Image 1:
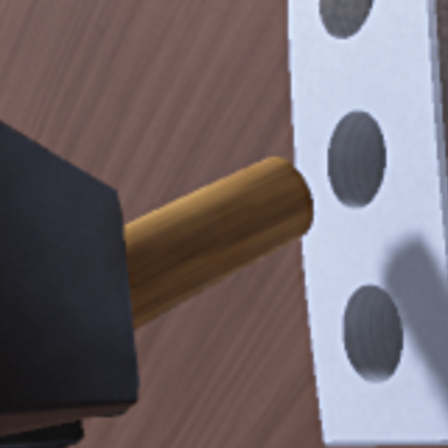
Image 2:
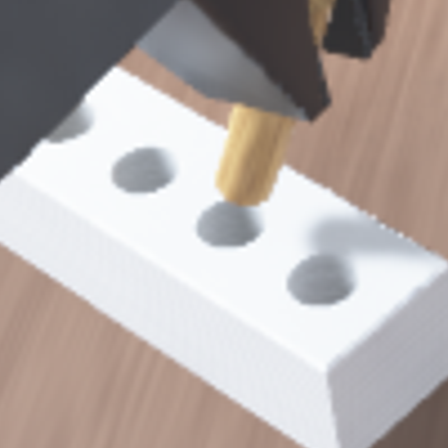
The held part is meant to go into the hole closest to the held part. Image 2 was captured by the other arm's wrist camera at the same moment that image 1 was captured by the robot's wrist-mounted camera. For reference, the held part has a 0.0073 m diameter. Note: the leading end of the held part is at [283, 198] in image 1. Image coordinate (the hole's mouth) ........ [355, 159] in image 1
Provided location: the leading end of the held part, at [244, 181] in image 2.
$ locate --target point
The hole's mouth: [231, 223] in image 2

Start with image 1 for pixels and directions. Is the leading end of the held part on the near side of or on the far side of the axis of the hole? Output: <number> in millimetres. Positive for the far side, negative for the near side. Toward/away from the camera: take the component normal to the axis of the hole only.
-1.0

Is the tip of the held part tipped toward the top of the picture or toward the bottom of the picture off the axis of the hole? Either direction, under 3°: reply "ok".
Up

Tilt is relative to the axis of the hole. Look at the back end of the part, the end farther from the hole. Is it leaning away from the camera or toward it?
Toward it

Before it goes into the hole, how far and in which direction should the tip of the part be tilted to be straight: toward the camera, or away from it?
9° toward the camera
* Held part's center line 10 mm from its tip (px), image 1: [198, 241]
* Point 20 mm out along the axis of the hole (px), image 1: [162, 158]
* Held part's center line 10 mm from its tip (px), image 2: [260, 130]
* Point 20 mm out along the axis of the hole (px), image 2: [208, 100]
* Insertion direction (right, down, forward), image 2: [0.07, 0.78, 0.62]
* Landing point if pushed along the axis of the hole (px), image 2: [254, 233]
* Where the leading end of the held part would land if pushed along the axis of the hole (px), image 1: [361, 197]

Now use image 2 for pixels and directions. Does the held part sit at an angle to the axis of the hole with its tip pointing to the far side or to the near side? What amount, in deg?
13° to the far side

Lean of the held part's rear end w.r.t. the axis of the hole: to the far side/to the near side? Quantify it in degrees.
13° to the near side
